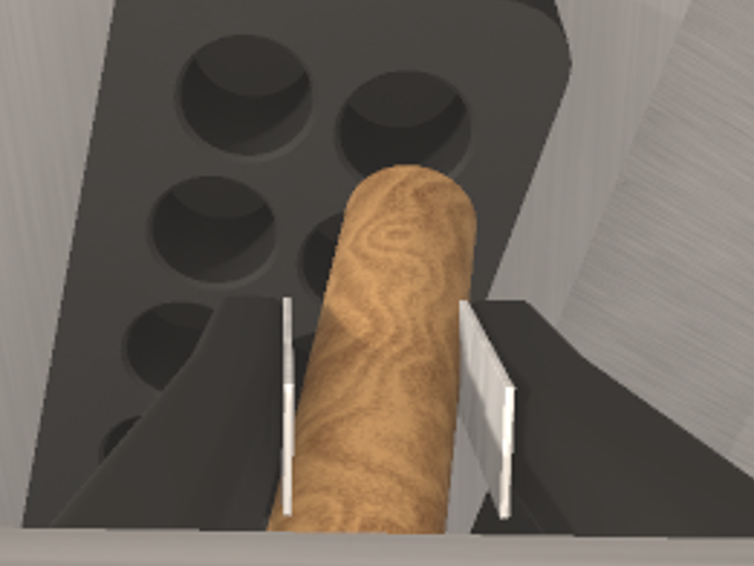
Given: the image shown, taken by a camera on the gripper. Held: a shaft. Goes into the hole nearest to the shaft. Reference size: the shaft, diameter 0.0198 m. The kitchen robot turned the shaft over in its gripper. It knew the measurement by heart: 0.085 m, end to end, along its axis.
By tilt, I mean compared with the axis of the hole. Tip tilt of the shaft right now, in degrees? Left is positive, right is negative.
-8°
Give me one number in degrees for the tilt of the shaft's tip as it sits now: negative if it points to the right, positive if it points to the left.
-8°
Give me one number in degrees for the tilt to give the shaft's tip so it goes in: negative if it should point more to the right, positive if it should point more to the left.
+8°
